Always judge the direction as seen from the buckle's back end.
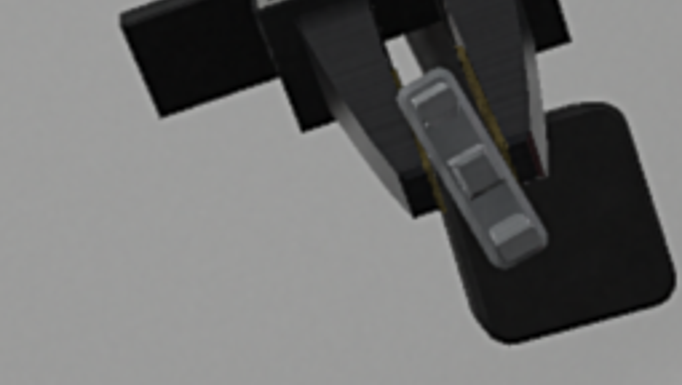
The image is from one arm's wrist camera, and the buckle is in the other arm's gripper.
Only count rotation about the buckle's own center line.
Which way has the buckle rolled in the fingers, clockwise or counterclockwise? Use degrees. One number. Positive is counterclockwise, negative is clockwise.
-11
